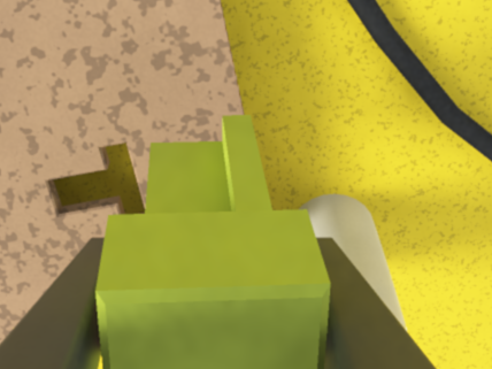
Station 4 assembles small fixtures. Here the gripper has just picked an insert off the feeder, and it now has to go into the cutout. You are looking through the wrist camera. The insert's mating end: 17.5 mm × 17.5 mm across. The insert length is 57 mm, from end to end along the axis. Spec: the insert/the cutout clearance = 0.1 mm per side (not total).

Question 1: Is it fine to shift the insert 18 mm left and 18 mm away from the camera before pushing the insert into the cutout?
Not yet. Swing the insert's back end 3° left, pivoting on its tip. Roll it 12° counterclockwise, as seen from its back end. Then make that move, and guide it straight in.
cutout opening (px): (94, 190)
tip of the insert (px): (200, 160)
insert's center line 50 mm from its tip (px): (212, 344)
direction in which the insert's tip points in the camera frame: [-0.05, -0.43, 0.90]
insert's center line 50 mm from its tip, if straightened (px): (189, 340)
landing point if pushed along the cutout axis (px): (202, 129)
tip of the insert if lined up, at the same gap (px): (82, 225)
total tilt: 3°
